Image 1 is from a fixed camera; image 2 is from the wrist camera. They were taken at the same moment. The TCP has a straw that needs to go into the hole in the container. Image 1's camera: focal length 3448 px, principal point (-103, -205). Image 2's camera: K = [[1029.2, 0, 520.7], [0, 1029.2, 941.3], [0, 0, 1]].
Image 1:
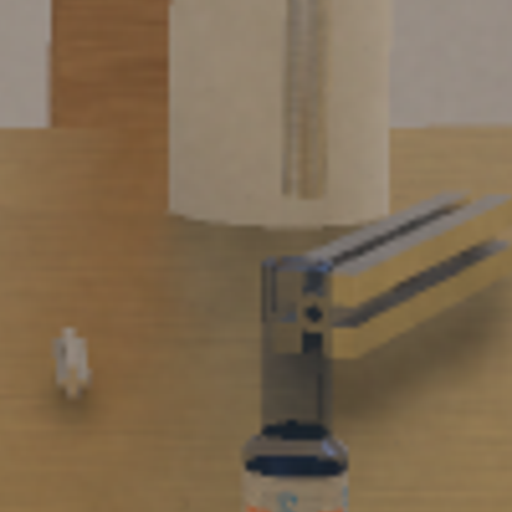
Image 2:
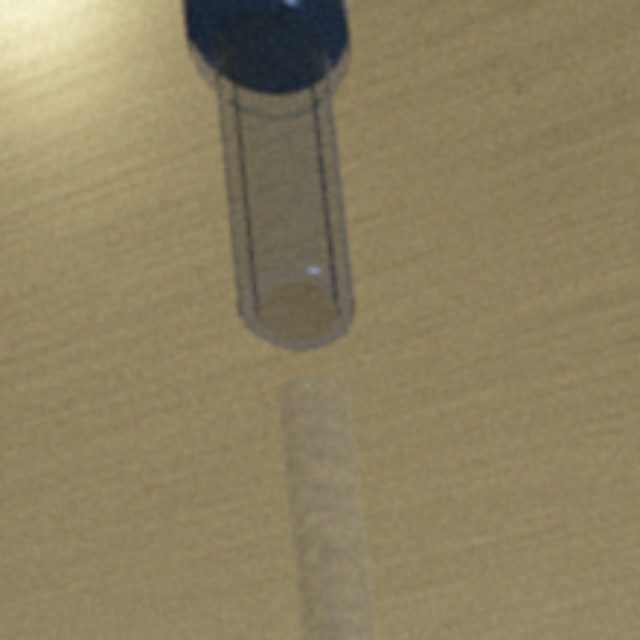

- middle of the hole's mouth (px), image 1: (297, 262)
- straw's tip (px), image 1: (304, 195)
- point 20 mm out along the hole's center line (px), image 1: (298, 153)
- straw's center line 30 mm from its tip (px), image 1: (307, 31)
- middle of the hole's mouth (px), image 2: (297, 312)
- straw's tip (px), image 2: (312, 399)
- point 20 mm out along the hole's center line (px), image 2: (314, 478)
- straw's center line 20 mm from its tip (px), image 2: (332, 571)
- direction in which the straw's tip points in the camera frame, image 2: [-0.13, -0.99, 0.11]
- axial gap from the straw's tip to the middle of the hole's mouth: 12.1 mm
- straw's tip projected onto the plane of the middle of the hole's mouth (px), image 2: (302, 298)
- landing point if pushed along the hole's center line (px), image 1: (303, 261)

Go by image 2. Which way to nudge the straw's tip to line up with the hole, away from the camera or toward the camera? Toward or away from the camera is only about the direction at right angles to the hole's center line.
away

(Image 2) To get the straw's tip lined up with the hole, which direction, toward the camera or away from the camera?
away

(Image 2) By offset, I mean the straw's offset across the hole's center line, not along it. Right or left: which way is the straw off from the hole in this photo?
It's off to the right.

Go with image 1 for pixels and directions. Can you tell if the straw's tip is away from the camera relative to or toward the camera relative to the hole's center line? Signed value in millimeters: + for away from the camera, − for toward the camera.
1.9

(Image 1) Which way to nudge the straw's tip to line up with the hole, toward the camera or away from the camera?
toward

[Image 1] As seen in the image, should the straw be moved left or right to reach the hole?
Left

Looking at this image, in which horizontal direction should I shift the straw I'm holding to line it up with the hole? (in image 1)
To the left.
